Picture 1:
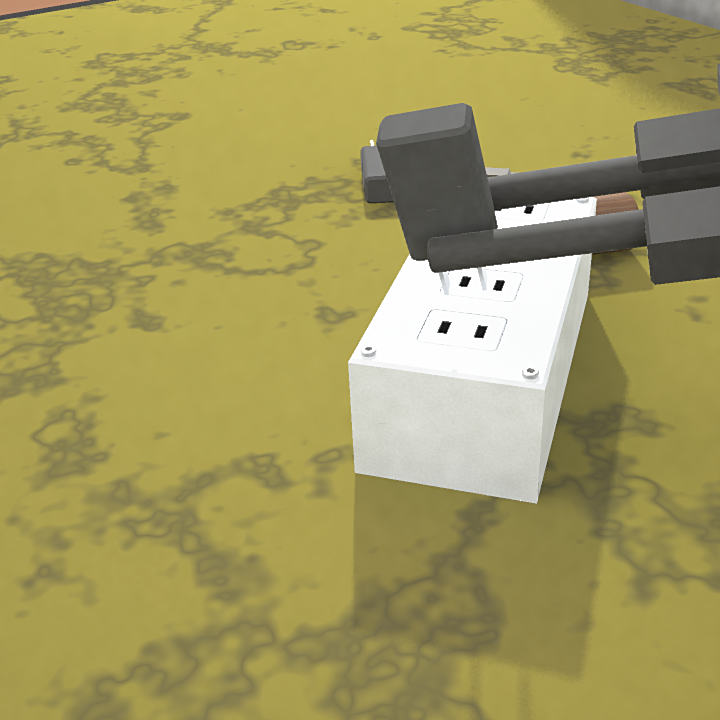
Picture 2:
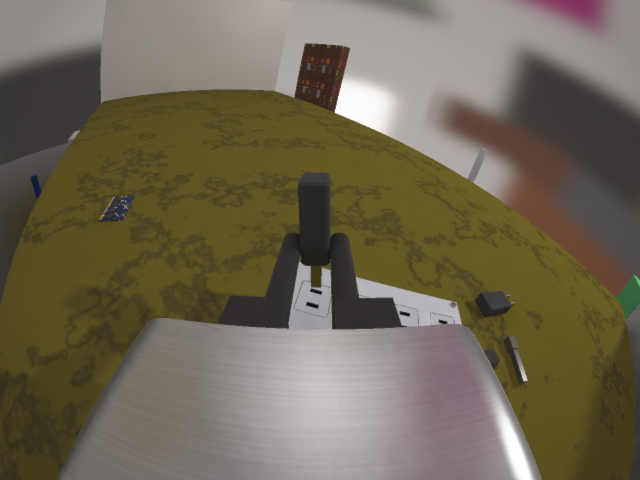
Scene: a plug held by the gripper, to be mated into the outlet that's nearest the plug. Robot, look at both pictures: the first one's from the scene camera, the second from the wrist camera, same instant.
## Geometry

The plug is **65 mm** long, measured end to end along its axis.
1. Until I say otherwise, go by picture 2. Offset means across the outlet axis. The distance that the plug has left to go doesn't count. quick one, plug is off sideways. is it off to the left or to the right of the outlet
to the left
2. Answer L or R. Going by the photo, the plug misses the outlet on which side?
L
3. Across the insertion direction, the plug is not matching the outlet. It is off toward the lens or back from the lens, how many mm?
Toward the lens, 1 mm.
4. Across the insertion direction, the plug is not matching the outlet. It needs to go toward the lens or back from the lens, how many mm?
Back from the lens, 1 mm.
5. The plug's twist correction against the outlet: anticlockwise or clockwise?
The twist correction is clockwise.
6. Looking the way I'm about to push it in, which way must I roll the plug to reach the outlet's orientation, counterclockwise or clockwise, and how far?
Clockwise, 8°.
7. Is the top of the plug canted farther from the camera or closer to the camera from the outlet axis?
Farther
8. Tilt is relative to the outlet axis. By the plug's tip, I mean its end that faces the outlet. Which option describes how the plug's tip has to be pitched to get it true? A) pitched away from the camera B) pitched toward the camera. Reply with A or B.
A
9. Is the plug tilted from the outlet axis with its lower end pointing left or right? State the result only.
Right
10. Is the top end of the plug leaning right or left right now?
Left
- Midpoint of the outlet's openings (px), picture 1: (462, 329)
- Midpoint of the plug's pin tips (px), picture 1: (466, 287)
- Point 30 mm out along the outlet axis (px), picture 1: (463, 251)
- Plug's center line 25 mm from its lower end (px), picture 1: (451, 228)
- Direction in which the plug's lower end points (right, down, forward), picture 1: [0.26, 0.69, 0.67]
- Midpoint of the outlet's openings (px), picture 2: (314, 298)
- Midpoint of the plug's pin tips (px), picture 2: (316, 281)
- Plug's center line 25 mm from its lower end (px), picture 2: (315, 245)
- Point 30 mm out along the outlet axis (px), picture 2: (323, 266)
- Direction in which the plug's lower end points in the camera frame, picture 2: [0.00, 0.90, 0.43]
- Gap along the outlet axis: 18 mm
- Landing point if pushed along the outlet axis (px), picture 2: (311, 299)
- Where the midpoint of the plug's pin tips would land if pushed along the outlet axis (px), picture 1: (465, 332)
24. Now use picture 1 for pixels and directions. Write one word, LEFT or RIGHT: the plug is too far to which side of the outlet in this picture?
RIGHT
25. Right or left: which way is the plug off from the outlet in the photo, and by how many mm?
Right, 1 mm
